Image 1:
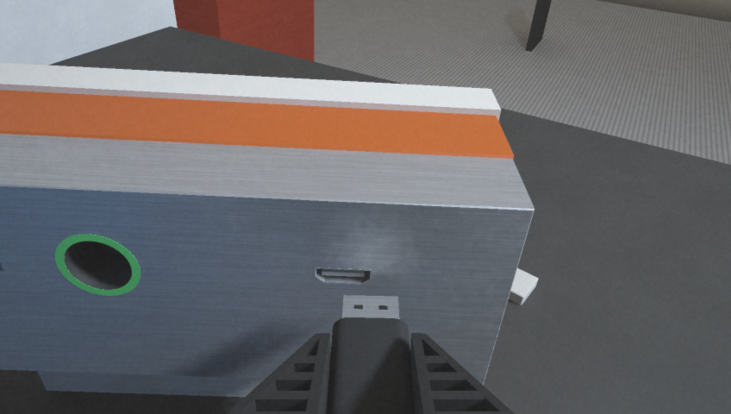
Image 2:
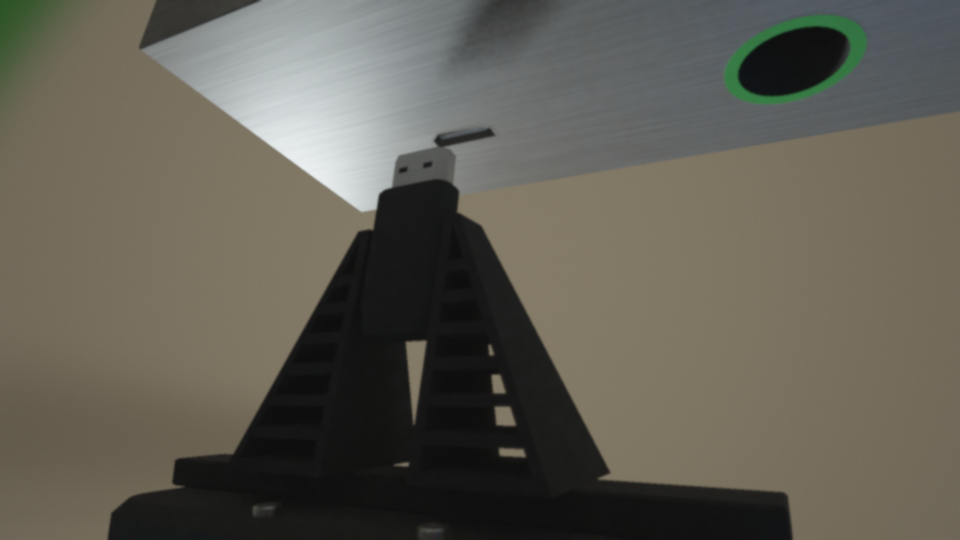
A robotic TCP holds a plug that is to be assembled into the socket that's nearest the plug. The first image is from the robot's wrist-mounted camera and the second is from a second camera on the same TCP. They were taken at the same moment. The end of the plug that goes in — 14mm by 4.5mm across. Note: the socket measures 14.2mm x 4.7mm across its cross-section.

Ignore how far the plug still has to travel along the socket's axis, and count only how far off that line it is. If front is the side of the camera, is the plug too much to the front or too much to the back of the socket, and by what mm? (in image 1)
Too much to the back, 3.4 mm.
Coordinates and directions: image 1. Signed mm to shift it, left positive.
7.4 mm
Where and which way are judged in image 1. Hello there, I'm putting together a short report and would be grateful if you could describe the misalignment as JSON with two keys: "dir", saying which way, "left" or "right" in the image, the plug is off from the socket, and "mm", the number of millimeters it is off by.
{"dir": "right", "mm": 7.4}
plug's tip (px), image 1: (370, 301)
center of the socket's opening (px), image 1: (343, 276)
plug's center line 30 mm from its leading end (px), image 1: (370, 403)
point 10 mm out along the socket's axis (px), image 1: (341, 303)
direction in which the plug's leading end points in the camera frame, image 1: [0.00, -0.58, 0.81]
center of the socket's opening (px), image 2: (462, 136)
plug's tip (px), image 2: (423, 155)
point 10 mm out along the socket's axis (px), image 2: (458, 175)
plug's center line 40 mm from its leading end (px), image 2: (400, 334)
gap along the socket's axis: 5.5 mm
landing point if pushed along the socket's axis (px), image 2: (425, 134)
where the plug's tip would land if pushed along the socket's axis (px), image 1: (370, 286)
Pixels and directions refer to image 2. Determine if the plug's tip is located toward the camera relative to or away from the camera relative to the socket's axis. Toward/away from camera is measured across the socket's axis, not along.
away
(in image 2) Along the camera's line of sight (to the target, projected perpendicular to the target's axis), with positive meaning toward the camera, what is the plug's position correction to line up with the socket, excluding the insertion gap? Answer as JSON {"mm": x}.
{"mm": 1.2}
